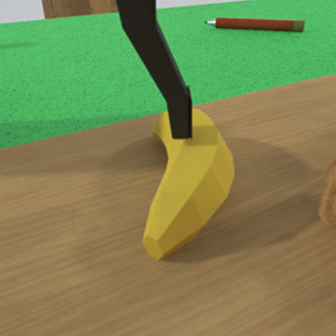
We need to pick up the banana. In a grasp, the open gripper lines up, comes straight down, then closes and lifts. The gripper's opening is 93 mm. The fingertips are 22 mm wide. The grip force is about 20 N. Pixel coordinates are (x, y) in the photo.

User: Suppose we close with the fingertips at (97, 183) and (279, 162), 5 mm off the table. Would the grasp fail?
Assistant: No
